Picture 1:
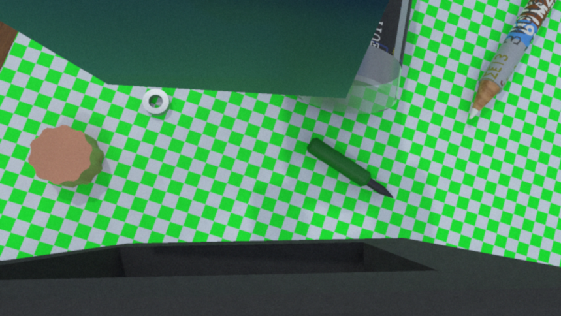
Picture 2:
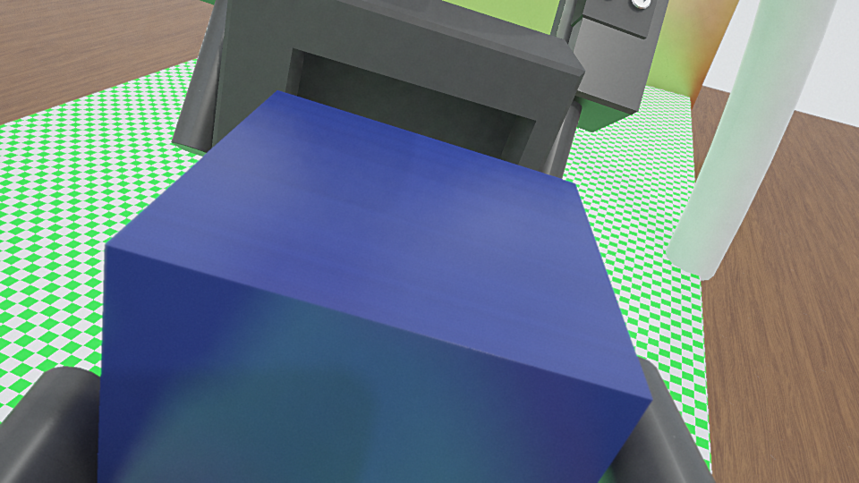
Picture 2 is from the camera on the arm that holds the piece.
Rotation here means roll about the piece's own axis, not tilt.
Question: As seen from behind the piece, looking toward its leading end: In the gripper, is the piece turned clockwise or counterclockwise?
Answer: clockwise

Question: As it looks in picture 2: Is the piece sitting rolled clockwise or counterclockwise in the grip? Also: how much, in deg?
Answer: clockwise, 17.7°
